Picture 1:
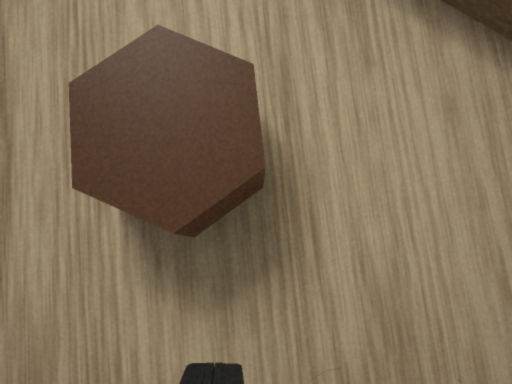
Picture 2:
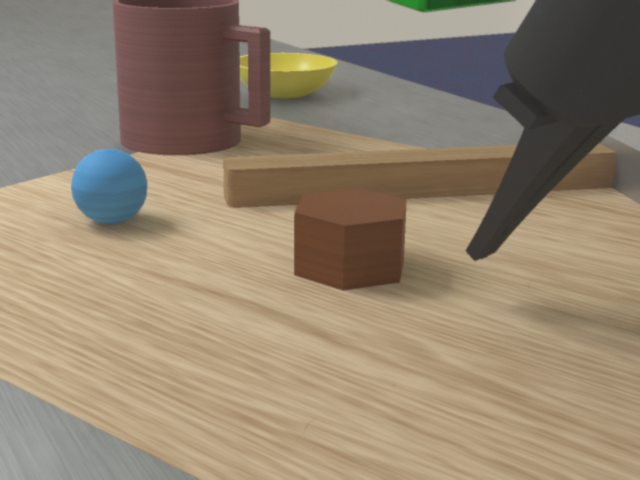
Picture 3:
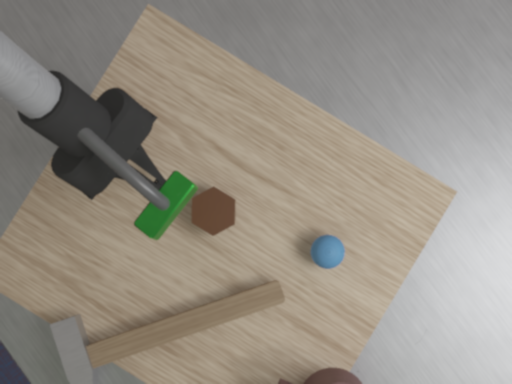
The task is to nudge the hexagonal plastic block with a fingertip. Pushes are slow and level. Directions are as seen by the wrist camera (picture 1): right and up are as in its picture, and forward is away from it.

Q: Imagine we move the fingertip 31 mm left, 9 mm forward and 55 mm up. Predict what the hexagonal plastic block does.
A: It slides, and turns clockwise by about 20° (seen from above).

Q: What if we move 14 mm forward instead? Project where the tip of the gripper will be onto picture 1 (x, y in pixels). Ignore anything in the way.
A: [220, 347]
